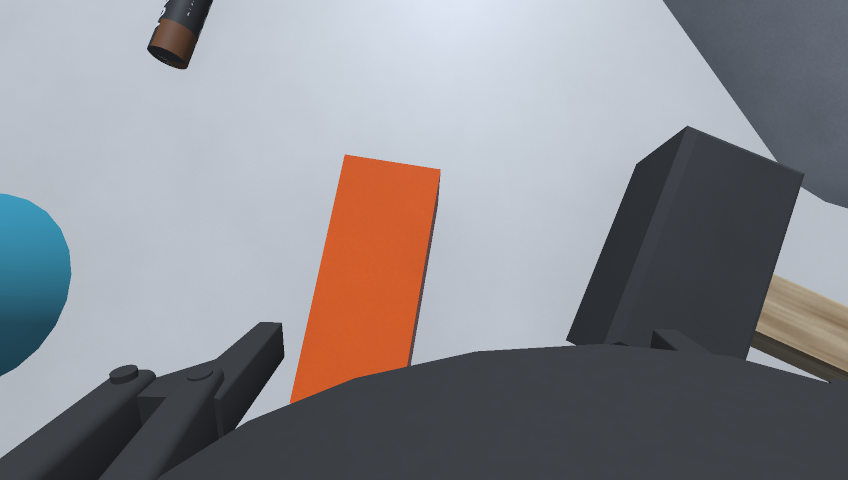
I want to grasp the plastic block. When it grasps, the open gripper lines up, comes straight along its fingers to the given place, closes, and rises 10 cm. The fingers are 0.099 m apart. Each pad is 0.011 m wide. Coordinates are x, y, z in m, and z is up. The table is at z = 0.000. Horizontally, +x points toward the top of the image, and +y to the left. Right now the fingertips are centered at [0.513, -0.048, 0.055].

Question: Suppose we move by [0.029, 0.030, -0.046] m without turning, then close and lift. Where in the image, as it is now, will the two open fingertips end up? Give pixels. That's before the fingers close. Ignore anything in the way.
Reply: [254, 259] and [503, 263]

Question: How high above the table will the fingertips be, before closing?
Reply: 0.009 m

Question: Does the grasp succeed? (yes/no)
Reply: yes

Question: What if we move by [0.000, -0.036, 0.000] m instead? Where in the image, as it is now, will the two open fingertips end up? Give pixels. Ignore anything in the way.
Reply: [417, 340] and [787, 347]

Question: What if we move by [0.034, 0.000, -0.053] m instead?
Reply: [334, 250] and [571, 254]
